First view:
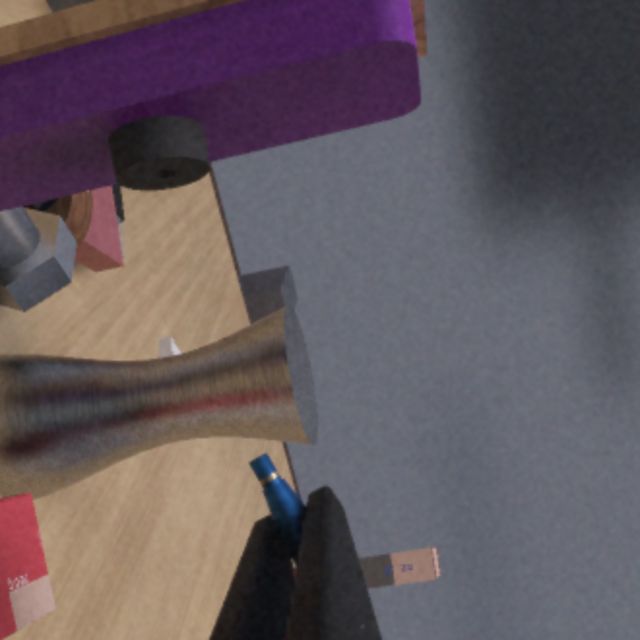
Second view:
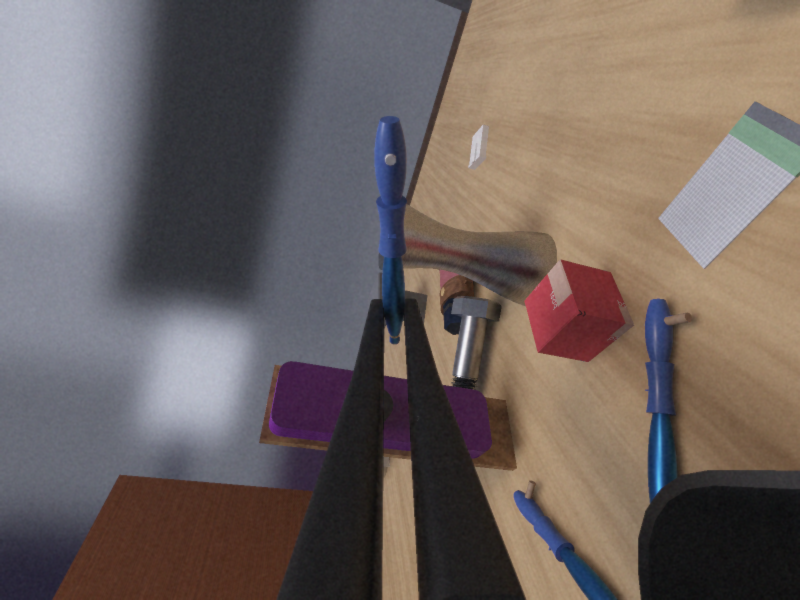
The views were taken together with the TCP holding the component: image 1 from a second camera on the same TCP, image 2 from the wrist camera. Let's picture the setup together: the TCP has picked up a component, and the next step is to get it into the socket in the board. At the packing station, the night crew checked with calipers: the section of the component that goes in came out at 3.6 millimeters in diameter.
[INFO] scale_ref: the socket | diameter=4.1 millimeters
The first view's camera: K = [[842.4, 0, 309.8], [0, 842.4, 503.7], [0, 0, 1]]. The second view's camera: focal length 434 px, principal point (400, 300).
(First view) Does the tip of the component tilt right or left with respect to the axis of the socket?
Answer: left
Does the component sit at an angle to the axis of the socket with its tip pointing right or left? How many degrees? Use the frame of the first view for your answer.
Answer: left, 20.2°
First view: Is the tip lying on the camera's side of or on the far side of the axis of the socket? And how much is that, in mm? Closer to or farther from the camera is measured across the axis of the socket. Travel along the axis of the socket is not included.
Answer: camera's side, 0.8 mm
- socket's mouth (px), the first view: (163, 174)
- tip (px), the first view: (257, 457)
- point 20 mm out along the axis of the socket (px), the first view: (185, 297)
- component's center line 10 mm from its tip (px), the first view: (287, 509)
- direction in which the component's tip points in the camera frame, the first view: [-0.49, -0.86, -0.16]
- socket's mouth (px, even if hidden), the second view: (376, 403)
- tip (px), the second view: (394, 340)
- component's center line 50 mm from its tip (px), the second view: (391, 218)
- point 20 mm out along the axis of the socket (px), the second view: (390, 382)
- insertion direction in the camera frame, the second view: [-0.32, 0.59, 0.74]
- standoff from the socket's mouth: 47.9 mm
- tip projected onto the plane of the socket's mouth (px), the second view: (360, 398)
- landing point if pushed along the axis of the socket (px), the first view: (206, 166)
